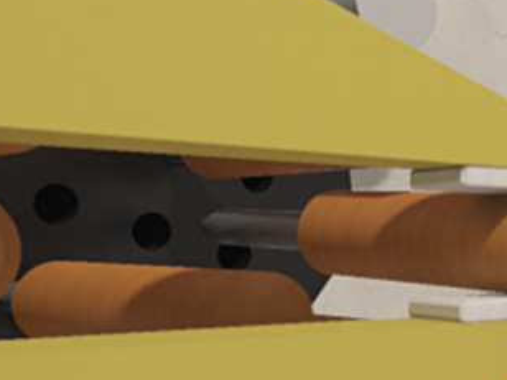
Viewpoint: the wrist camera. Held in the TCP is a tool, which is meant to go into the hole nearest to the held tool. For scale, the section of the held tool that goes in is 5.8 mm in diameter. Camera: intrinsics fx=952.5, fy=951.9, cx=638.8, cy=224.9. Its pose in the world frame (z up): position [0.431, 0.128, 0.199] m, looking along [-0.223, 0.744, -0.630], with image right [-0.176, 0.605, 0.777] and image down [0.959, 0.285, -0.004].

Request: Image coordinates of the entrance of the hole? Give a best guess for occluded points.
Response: [151, 231]
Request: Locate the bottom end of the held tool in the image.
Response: [198, 224]
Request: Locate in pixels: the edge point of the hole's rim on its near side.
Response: [131, 231]
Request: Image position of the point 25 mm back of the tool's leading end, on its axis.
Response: [283, 229]
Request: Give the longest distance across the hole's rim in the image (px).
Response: 40
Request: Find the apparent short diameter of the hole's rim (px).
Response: 38
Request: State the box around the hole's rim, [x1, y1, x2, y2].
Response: [131, 212, 171, 250]
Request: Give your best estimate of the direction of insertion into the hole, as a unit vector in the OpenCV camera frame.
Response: [-0.78, 0.00, 0.63]
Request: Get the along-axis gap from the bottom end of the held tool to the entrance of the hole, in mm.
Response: 10.7
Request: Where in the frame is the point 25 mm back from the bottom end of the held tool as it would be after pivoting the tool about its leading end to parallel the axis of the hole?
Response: [280, 223]
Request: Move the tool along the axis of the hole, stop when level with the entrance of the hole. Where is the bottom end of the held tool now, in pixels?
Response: [168, 224]
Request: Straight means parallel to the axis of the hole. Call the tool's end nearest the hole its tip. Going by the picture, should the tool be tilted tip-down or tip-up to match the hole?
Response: tip-down
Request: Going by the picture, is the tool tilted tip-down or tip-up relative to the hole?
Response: tip-up
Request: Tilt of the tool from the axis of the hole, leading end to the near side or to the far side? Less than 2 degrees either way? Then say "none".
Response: none
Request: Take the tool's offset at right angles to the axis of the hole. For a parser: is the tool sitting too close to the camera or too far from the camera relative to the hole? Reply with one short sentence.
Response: It is too far from the camera.
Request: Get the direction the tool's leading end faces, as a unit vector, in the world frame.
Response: [-0.03, -0.03, -1.00]
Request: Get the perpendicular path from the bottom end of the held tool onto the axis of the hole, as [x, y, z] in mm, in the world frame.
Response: [1.9, -2.4, 0.0]
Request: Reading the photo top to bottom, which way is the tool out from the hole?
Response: Toward the top
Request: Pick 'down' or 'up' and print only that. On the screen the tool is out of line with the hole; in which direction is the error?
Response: up
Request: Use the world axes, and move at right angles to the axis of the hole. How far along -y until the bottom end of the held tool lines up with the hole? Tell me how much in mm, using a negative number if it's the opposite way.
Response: 2.4
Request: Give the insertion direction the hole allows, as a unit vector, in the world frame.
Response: [0.00, 0.00, -1.00]
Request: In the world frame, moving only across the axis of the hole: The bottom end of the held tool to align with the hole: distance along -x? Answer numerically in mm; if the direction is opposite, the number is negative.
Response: -1.9
